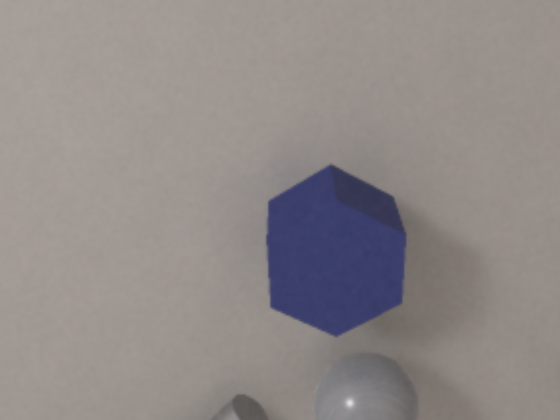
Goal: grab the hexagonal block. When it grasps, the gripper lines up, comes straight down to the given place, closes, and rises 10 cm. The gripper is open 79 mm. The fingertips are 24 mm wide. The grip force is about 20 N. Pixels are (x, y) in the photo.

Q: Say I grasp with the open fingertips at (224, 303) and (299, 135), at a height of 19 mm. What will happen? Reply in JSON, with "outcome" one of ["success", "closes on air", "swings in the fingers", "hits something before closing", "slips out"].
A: {"outcome": "slips out"}
